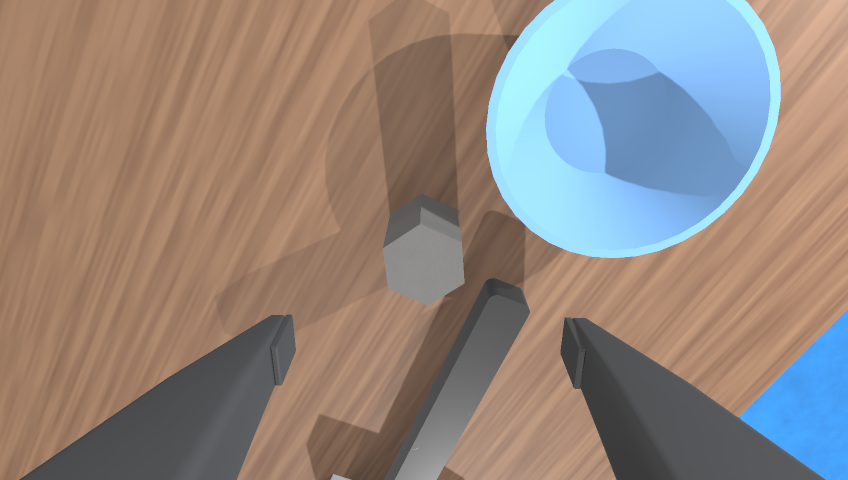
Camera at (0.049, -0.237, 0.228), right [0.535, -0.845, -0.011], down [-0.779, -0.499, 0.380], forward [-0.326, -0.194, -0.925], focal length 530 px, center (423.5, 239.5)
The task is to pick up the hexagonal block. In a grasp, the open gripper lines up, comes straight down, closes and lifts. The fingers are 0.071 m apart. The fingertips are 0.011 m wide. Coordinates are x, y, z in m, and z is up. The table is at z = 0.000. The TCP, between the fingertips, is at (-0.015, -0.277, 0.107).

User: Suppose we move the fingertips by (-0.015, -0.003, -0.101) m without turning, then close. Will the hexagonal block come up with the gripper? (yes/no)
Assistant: yes

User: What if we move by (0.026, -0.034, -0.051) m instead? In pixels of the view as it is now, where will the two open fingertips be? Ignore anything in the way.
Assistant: (449, 245) and (651, 246)

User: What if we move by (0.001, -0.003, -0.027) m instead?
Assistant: (323, 288) and (550, 290)

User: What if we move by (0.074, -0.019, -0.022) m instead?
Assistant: (504, 122) and (772, 123)

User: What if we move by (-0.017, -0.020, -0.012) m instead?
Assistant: (337, 380) and (570, 383)
